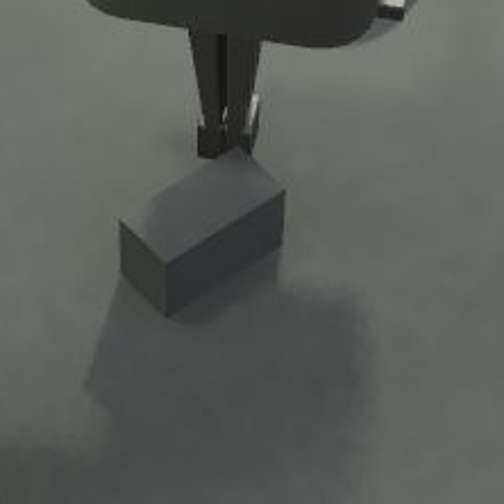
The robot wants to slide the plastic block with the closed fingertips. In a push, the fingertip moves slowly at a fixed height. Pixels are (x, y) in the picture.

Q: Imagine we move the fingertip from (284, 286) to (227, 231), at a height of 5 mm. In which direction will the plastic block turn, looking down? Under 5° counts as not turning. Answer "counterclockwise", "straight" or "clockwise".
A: counterclockwise
